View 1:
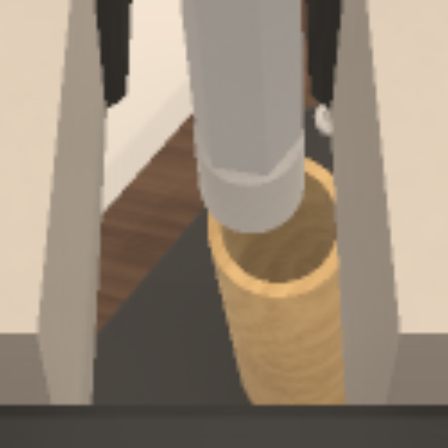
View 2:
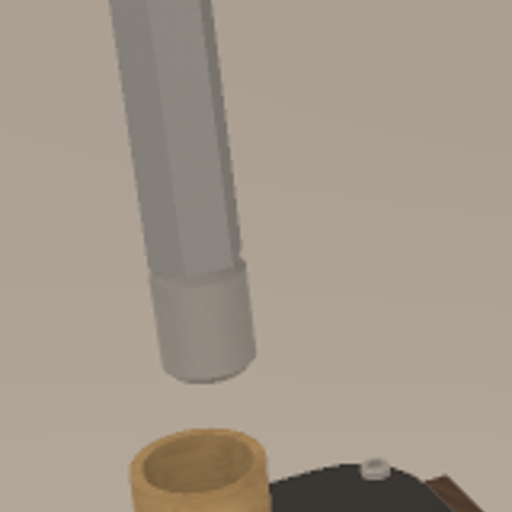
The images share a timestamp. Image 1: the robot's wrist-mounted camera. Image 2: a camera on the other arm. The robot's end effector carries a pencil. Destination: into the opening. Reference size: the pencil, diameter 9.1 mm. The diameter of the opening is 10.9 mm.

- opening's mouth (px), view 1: [279, 222]
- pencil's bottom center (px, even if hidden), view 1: [252, 186]
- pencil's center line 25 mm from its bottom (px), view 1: [242, 37]
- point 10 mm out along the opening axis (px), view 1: [271, 172]
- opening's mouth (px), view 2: [198, 462]
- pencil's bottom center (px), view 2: [210, 367]
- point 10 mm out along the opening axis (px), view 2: [188, 371]
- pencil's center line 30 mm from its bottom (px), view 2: [169, 60]
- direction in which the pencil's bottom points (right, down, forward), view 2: [0.09, 0.95, 0.31]
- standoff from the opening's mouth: 10 mm
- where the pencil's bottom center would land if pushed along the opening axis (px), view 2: [219, 459]
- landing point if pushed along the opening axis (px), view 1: [261, 236]

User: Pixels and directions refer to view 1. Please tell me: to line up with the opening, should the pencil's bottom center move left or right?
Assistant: right

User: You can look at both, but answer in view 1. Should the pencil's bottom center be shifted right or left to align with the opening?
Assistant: right

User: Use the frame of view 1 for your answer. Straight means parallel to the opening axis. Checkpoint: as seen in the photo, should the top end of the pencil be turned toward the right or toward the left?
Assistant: left

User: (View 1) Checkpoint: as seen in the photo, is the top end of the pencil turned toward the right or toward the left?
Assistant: right

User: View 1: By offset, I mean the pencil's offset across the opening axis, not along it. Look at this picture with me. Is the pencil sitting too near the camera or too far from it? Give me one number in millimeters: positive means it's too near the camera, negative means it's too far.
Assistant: +1 mm

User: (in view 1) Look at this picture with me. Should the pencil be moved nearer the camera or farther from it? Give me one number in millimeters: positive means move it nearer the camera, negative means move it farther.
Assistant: -1 mm
